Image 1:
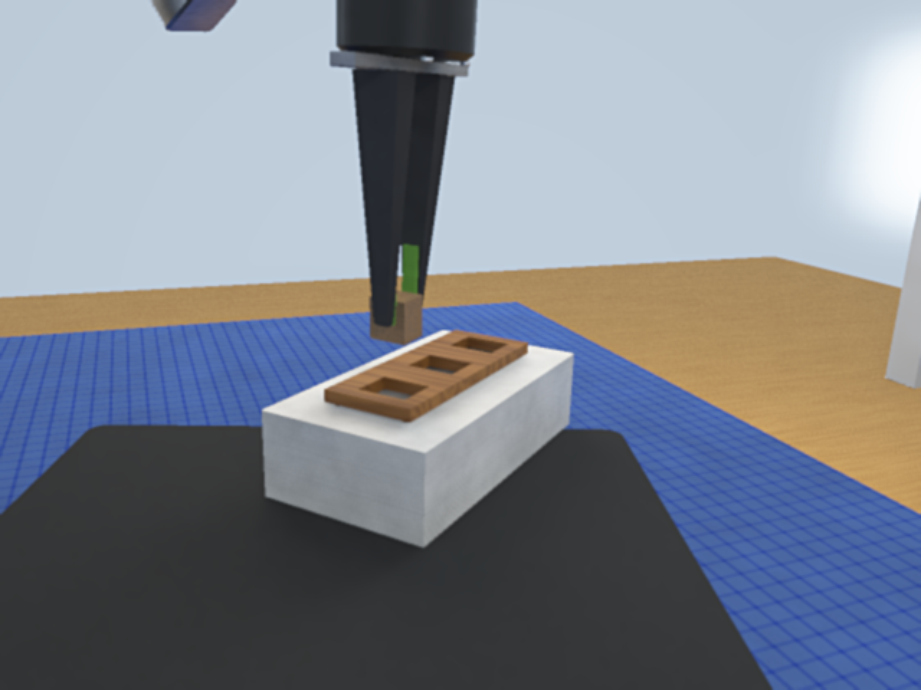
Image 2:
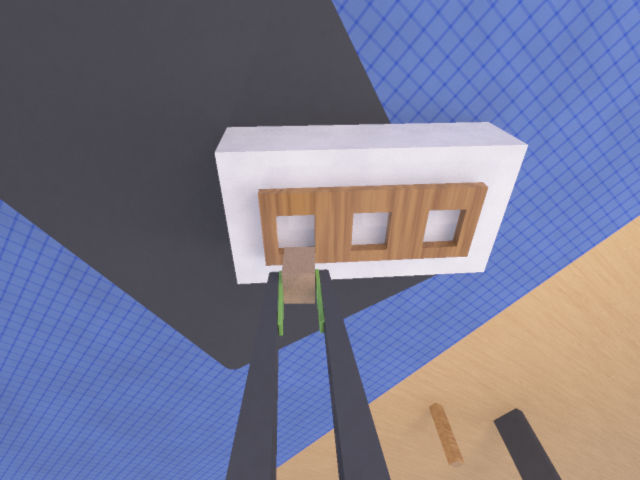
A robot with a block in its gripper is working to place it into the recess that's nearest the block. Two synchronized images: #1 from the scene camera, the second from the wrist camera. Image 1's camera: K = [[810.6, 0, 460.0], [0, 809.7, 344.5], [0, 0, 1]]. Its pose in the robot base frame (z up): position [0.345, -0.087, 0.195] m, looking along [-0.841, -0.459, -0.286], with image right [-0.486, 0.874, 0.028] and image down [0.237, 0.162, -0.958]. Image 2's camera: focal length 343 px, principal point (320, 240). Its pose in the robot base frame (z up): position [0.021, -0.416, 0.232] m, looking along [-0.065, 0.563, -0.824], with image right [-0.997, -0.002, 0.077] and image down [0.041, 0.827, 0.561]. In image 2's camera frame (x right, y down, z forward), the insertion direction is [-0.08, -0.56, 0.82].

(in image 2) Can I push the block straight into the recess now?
No. Tilt the block's rear end 4° to the right, pivoting on its leading end. Then push it straight in.
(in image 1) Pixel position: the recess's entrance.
(394, 387)
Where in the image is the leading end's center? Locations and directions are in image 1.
(396, 337)
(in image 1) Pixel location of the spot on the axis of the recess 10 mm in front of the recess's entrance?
(394, 369)
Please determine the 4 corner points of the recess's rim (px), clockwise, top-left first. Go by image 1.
(357, 389), (384, 376), (429, 386), (404, 400)
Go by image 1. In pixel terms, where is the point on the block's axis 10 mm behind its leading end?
(396, 318)
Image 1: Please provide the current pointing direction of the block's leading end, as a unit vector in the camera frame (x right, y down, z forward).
[-0.01, 0.94, 0.35]
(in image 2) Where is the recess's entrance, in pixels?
(296, 235)
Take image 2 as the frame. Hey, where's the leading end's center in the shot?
(300, 261)
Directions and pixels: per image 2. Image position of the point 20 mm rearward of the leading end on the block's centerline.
(298, 286)
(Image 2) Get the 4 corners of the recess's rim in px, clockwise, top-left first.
(275, 216), (315, 214), (315, 252), (278, 254)
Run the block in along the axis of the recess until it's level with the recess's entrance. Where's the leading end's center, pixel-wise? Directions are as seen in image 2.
(299, 235)
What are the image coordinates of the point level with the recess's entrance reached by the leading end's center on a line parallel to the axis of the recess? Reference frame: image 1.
(396, 387)
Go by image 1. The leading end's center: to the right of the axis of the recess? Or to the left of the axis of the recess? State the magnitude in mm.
right, 1 mm
